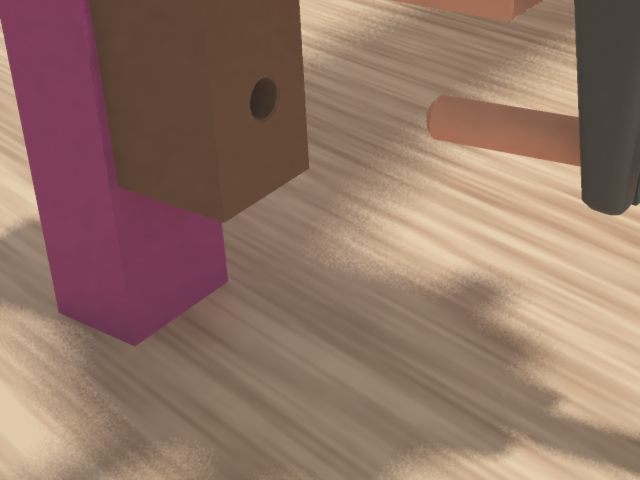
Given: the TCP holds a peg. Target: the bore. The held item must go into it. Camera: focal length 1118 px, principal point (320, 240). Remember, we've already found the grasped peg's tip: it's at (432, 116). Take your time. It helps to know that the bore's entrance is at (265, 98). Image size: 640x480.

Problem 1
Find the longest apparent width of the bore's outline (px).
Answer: 43 px
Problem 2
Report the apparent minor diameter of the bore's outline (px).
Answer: 26 px
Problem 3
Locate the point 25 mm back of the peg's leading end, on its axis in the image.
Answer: (566, 139)
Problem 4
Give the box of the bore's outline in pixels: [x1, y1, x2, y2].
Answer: [251, 77, 278, 120]
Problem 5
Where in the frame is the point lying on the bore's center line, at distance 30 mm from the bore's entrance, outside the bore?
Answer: (393, 131)
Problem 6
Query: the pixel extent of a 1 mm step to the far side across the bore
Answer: 3.1
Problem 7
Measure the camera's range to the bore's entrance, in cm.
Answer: 22.1 cm
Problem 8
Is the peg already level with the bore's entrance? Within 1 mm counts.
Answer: no
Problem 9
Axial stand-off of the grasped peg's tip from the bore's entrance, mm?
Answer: 35.7 mm
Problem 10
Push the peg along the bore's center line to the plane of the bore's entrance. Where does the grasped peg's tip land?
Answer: (278, 78)
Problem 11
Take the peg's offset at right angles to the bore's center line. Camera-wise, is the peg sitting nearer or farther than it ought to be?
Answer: farther
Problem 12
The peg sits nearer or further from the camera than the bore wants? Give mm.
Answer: Further, 2.6 mm.
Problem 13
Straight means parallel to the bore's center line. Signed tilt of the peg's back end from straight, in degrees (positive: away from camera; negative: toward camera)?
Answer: +6°
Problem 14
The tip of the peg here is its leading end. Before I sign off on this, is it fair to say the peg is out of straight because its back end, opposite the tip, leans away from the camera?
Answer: Yes
